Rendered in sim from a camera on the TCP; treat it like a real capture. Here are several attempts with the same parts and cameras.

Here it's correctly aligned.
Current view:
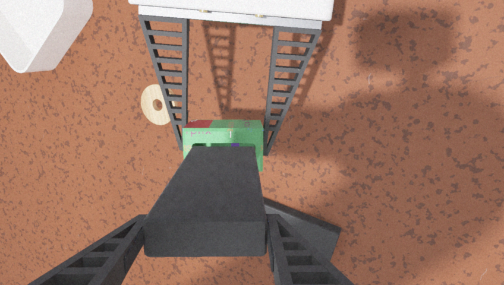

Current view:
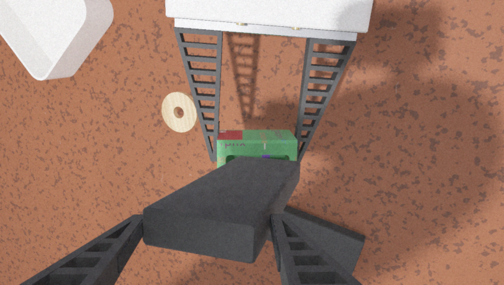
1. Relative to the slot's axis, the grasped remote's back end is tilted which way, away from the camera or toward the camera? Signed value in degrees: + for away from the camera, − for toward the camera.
-8
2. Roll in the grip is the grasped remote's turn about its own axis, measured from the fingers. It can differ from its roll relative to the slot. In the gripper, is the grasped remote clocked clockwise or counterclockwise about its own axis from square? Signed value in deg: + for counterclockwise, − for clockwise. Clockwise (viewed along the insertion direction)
-2
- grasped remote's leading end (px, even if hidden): (268, 168)
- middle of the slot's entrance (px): (257, 166)
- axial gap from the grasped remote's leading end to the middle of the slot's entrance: 7.4 mm

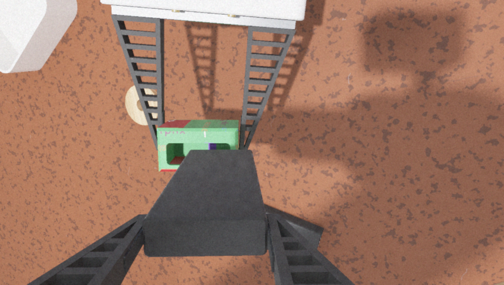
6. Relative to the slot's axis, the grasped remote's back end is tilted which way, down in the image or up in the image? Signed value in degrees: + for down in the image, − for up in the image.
-1
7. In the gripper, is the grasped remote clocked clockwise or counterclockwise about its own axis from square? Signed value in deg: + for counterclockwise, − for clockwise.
0
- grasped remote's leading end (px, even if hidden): (220, 159)
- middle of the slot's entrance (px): (198, 154)
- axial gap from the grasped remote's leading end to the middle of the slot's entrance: 5.8 mm

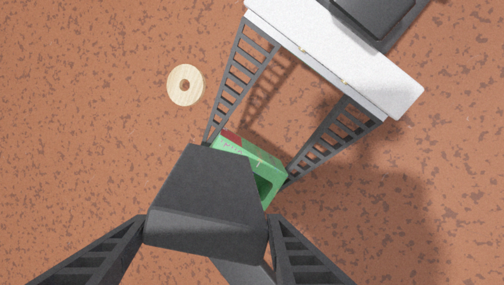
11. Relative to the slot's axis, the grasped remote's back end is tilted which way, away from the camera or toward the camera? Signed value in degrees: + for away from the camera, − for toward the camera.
-1
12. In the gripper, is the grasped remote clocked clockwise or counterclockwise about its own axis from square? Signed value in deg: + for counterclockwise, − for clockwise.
-14
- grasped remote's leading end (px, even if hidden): (216, 159)
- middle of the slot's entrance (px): (241, 178)
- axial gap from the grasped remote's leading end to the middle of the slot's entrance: 0.8 mm

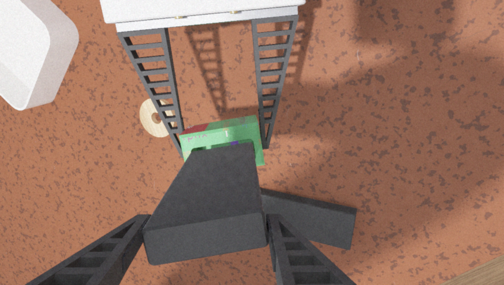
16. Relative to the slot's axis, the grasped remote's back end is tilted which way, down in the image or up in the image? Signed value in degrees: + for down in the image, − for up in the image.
0
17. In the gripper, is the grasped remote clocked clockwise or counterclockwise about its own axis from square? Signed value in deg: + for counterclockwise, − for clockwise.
10
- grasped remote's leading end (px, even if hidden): (222, 156)
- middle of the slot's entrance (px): (223, 154)
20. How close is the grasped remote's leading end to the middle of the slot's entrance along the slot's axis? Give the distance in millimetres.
Can't tell exactly from nearly end-on: about 0 to 15 mm. A look from the side would settle it.

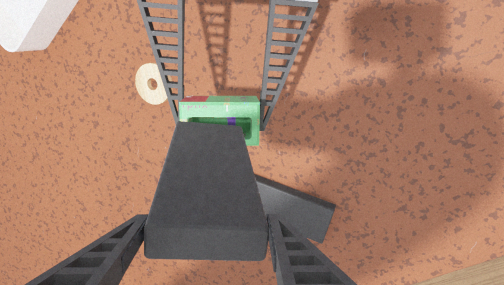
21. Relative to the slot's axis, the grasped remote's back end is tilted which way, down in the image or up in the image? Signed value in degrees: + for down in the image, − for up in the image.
7
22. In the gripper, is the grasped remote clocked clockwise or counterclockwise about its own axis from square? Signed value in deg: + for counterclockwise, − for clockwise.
-6
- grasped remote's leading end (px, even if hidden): (208, 133)
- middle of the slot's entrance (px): (220, 128)
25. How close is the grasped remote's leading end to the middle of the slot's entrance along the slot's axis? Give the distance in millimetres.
Can't tell exactly from nearly end-on: about 0 to 20 mm. A look from the side would settle it.

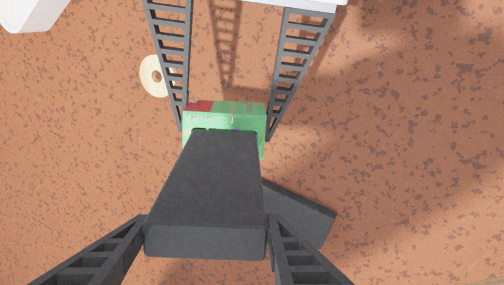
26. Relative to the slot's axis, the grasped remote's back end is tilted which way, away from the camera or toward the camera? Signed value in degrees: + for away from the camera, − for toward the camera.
0
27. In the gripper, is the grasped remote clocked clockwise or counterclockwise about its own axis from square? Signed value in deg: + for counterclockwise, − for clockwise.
-3
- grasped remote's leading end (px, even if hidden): (224, 140)
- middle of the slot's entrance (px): (224, 140)
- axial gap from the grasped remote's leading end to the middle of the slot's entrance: 1.0 mm
